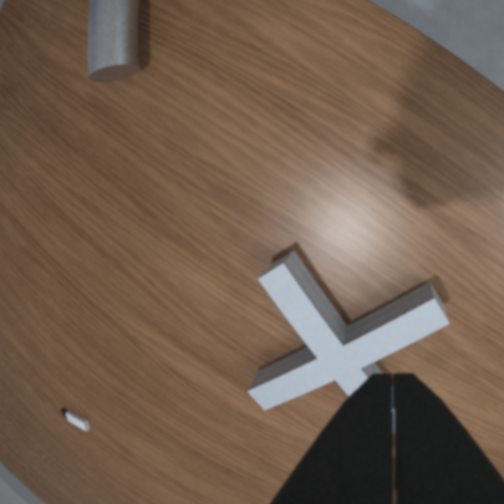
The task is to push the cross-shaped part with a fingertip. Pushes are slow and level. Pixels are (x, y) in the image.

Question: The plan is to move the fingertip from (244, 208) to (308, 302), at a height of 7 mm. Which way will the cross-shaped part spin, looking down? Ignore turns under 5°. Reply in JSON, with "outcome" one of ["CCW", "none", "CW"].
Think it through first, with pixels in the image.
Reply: In the image, it goes mostly down.
The center of mass is at (341, 352). Projected to the push's height, it's at (342, 347).
The push's line passes through the center of mass.
Pushing down, through the center of mass, slides it with almost no turn.
Answer: {"outcome": "none"}
